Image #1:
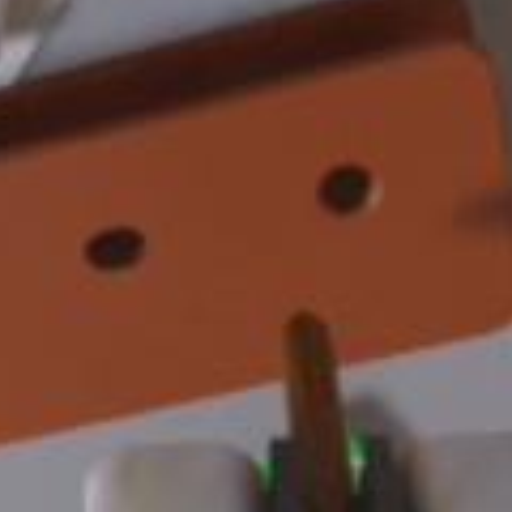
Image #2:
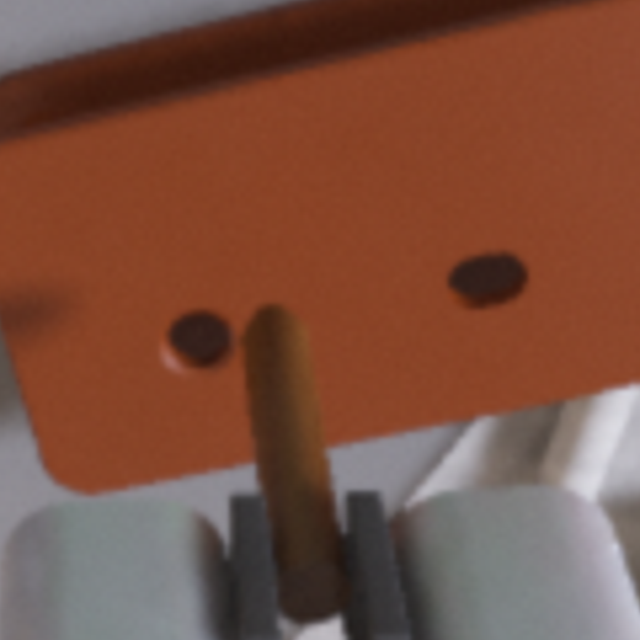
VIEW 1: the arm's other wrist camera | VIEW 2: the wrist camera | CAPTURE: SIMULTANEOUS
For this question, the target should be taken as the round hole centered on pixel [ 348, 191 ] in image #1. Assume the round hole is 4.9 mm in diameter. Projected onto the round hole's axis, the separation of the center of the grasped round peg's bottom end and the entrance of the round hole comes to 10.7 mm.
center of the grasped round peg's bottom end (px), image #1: [302, 324]
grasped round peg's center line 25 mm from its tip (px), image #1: [325, 485]
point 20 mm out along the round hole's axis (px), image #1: [378, 309]
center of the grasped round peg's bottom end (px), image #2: [271, 320]
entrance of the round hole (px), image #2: [197, 343]
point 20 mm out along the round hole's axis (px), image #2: [201, 475]
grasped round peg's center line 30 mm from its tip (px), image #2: [307, 567]
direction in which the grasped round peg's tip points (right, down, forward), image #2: [0.05, -0.59, 0.81]
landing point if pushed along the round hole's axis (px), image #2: [266, 256]
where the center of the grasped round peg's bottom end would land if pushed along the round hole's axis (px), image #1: [290, 262]

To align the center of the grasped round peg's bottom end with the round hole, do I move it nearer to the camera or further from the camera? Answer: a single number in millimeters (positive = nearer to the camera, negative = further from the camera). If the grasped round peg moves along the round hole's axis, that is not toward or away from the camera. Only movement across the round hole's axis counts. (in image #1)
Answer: 5.9

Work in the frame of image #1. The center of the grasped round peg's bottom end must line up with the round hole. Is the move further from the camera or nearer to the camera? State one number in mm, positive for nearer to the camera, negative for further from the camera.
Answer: 5.9

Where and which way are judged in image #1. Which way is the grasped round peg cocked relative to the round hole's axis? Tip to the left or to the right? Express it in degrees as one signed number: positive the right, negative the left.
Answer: 1

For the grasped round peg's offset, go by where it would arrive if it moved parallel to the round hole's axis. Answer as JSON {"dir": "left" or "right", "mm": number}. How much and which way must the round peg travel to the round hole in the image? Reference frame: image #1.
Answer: {"dir": "right", "mm": 6.5}

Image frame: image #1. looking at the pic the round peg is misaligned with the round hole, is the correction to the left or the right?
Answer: to the right
